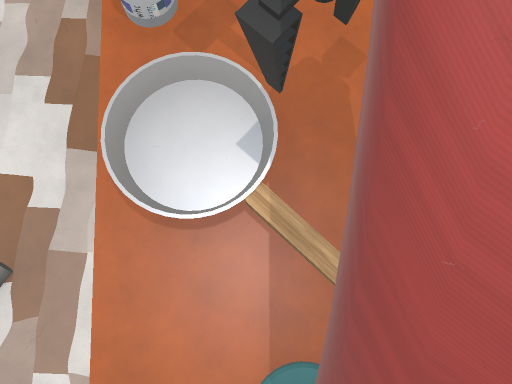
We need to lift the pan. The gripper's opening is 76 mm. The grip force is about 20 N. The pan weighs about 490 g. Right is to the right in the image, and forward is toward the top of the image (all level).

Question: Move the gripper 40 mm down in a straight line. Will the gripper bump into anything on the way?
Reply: No.
